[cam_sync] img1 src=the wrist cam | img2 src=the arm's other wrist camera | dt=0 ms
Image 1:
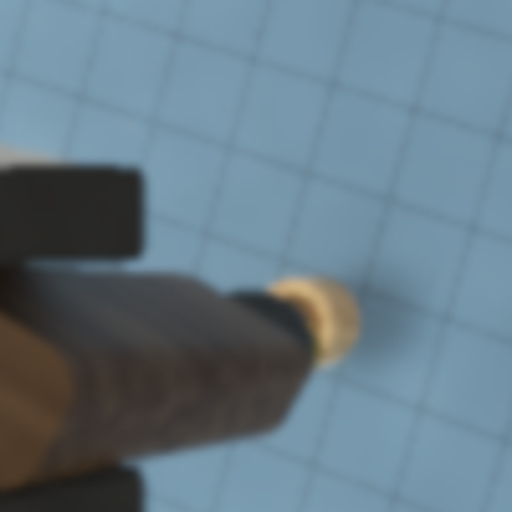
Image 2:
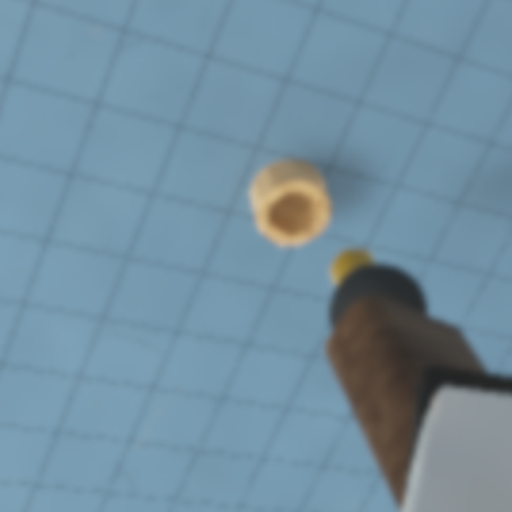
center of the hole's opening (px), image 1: (292, 324)
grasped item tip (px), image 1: (297, 348)
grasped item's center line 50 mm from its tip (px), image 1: (63, 364)
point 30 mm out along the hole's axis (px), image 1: (157, 343)
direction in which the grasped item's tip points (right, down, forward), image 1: [0.19, 0.06, 0.98]
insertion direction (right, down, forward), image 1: [0.28, 0.00, 0.96]
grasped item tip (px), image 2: (352, 266)
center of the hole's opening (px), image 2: (294, 214)
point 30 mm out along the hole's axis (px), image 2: (329, 334)
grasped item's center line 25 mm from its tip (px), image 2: (407, 364)
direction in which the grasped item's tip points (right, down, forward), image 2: [-0.41, -0.45, 0.80]
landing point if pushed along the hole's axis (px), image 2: (337, 224)
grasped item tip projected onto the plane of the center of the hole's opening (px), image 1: (342, 341)
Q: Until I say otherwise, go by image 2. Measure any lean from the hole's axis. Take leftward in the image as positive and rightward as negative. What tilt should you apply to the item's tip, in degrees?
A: -6.2°
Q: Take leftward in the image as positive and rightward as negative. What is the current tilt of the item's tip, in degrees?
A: 6.2°
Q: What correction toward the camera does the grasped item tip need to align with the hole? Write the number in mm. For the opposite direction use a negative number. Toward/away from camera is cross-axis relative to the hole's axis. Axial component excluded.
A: 4.2
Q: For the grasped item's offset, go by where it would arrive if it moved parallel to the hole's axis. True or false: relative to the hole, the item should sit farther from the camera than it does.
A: False
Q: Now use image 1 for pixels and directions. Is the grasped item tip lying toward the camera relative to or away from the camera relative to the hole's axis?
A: toward
